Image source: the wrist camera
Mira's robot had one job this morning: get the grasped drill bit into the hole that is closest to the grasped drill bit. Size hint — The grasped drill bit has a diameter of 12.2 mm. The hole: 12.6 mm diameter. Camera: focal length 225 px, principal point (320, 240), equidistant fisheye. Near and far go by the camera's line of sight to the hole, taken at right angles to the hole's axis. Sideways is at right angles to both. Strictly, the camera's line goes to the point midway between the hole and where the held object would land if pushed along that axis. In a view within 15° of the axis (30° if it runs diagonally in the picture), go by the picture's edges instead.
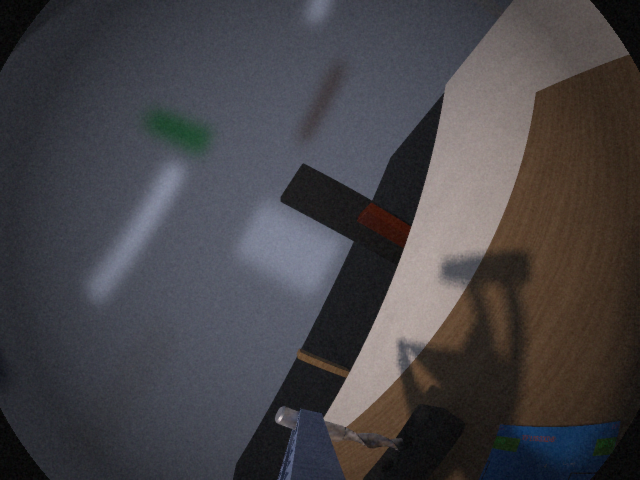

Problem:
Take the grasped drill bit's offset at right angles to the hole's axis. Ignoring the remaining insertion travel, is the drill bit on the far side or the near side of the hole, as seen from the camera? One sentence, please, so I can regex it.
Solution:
It is on the near side.
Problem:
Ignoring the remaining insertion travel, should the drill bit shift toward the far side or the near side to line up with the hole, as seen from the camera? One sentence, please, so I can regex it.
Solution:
It should shift toward the far side.
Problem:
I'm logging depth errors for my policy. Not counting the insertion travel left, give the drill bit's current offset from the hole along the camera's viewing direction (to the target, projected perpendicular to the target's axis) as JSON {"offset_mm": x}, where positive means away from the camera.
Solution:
{"offset_mm": -3.7}
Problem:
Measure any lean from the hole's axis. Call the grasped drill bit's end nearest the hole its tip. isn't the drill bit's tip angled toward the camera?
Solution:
no
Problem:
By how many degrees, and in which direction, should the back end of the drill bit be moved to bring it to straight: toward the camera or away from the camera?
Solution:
3°, away from the camera
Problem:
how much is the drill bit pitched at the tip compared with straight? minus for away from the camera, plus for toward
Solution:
-3°
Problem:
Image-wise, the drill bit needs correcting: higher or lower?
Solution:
Higher
